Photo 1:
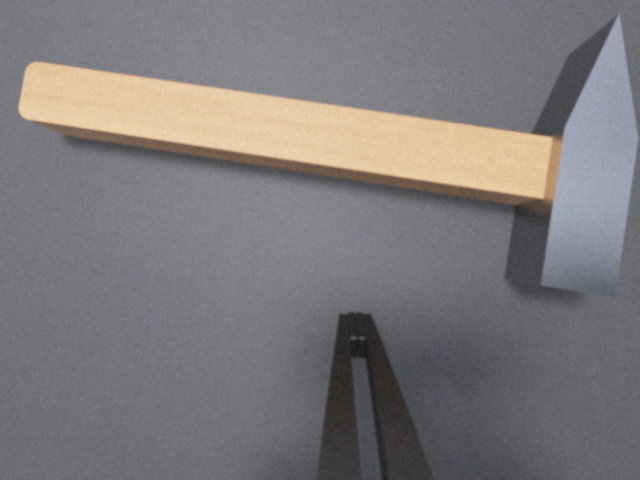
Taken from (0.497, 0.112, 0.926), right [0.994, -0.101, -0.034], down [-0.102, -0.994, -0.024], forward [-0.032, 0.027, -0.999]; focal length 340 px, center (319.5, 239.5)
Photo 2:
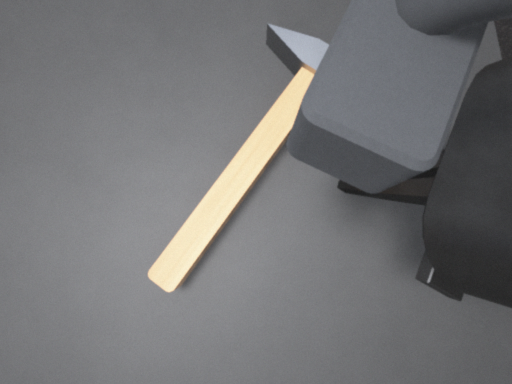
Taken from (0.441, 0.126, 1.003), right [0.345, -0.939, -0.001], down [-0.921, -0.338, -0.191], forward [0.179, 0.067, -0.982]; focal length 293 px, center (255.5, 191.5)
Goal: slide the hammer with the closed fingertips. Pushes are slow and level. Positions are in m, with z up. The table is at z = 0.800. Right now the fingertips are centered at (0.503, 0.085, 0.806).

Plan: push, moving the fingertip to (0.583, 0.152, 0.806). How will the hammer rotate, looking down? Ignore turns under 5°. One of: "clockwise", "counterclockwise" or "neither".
clockwise

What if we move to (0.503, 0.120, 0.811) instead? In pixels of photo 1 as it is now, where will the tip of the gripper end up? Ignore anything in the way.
(345, 220)

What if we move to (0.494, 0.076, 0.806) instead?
(331, 351)
